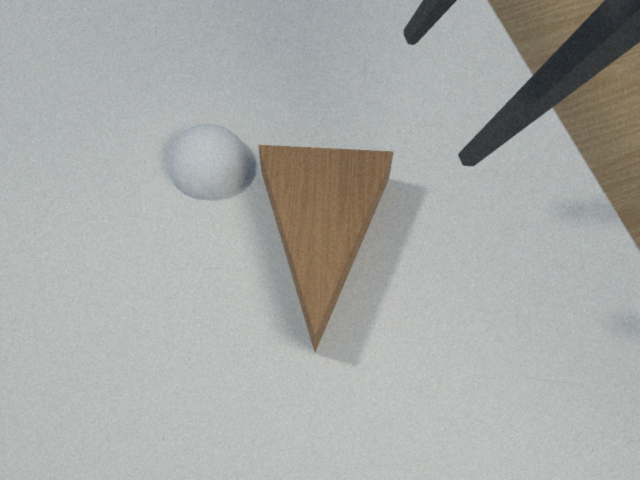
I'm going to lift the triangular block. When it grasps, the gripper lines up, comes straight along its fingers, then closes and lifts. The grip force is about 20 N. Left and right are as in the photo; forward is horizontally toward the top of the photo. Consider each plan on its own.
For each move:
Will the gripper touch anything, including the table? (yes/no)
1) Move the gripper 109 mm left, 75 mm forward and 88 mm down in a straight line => no
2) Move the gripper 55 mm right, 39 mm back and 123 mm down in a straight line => no
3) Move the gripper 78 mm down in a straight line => no
